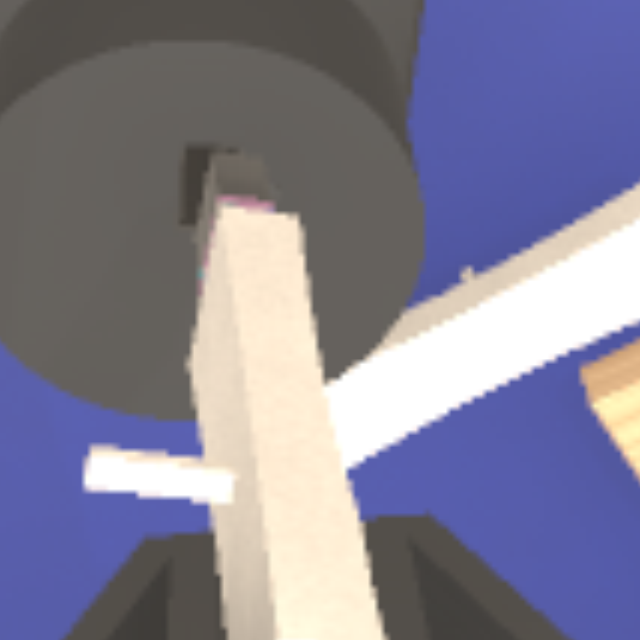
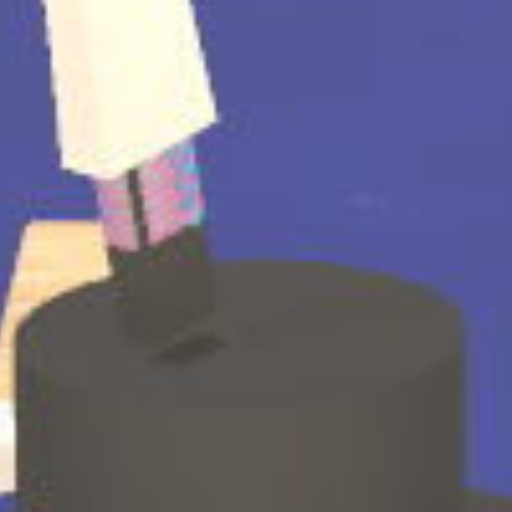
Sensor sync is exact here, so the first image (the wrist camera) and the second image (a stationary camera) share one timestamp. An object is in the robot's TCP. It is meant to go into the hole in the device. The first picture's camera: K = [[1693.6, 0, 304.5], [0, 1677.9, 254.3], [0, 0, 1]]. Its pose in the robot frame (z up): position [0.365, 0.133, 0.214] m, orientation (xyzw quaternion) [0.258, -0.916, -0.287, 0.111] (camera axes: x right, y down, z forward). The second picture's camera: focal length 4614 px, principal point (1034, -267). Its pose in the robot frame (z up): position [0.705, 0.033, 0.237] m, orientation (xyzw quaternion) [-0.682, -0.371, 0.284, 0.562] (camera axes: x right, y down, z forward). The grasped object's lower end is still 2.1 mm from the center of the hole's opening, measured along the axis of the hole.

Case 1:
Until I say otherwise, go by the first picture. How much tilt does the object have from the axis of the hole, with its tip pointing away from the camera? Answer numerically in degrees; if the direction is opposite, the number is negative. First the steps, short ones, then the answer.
Tip at (228, 196)
50 mm back along its center line: (276, 519)
If it were straight, that would be at (242, 630)
The difference has a component of 99.9 px toward the camera
At about 11.17 px/mm, that's 99.9 / 11.17 = 8.9 mm
Its back end leans asin(8.9 / 50) = 10° that way, so its tip points away from the camera
Answer: 10

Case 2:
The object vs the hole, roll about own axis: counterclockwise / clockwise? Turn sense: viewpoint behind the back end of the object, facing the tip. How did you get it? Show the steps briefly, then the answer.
Across its tip, its midline runs from (204, 192) to (252, 199)
Matched to the hole, that would run from (204, 195) to (253, 197)
So it's rolled about 7° clockwise
Answer: Clockwise

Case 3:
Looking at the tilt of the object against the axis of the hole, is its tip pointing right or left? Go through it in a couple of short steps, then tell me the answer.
Tip at (228, 196)
50 mm back along its center line: (276, 519)
If it were straight, that would be at (242, 630)
The difference has a component of 35.3 px right
At about 16.12 px/mm, that's 35.3 / 16.12 = 2.2 mm
Its back end leans asin(2.2 / 50) = 3° that way, so its tip points left
Answer: Left
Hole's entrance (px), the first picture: (209, 189)
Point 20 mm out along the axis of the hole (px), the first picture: (211, 327)
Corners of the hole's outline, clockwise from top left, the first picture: (184, 147), (238, 149), (232, 229), (180, 227)
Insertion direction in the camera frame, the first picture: [-0.05, -0.58, 0.81]
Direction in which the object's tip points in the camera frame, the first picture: [-0.10, -0.43, 0.90]
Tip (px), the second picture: (170, 325)
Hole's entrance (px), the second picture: (189, 347)
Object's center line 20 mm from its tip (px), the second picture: (138, 132)
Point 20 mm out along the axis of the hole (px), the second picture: (187, 142)
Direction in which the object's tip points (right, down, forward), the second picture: [0.08, 0.93, 0.35]
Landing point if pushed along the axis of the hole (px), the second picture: (171, 346)
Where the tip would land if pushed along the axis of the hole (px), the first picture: (228, 183)
